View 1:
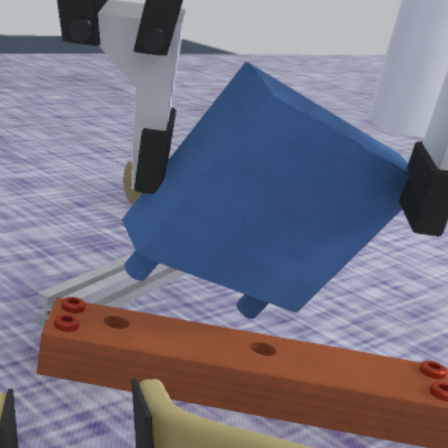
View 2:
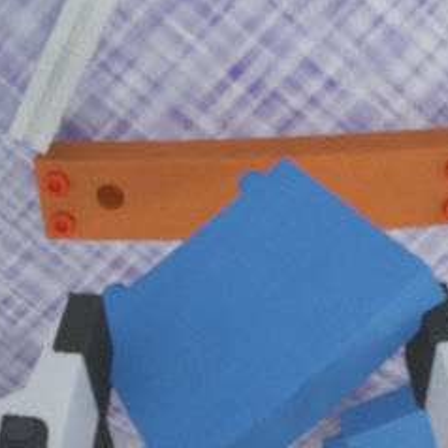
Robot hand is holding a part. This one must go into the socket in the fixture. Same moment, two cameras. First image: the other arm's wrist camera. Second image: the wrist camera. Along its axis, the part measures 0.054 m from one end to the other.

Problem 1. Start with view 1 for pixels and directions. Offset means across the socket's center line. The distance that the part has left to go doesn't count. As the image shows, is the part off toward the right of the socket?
No
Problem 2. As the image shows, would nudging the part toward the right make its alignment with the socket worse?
No
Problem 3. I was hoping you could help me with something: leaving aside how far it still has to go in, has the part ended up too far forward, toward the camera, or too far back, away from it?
forward
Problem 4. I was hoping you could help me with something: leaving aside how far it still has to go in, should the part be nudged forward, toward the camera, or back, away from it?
back
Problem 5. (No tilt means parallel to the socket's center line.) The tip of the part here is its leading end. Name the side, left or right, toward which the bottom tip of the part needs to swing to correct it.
right
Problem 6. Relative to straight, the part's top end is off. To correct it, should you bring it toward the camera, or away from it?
away
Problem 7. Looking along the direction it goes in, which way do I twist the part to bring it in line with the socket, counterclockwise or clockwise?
Twist it 30.0° clockwise.
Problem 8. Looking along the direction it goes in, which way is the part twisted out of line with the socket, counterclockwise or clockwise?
It's twisted 30.0° counterclockwise out of line.
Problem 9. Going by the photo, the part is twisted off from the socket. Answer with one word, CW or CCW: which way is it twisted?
CCW
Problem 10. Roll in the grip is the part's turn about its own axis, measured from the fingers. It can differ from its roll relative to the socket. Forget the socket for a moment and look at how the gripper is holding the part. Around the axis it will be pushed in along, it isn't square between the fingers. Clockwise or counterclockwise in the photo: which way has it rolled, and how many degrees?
counterclockwise, 28.9 degrees
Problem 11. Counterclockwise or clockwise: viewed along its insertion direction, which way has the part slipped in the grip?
It has slipped counterclockwise in the grip.
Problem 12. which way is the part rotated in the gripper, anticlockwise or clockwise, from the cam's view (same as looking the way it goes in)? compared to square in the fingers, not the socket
anticlockwise
